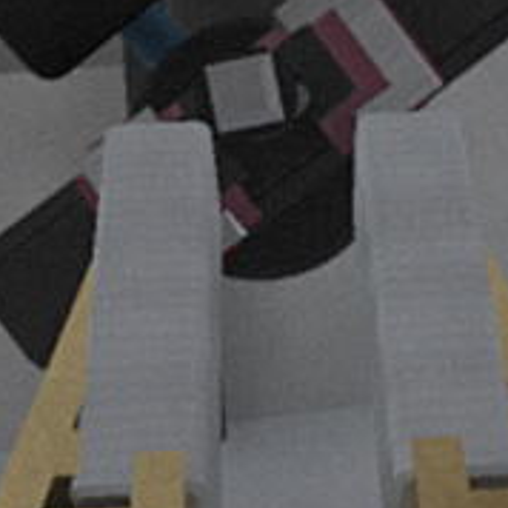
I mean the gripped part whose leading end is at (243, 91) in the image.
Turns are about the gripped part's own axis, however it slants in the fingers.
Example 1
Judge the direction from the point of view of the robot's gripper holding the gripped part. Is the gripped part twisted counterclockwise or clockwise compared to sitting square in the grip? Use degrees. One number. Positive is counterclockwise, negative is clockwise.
25
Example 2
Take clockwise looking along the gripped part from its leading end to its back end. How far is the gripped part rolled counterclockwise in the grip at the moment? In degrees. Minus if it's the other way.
-25
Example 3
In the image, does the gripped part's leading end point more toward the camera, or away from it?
toward
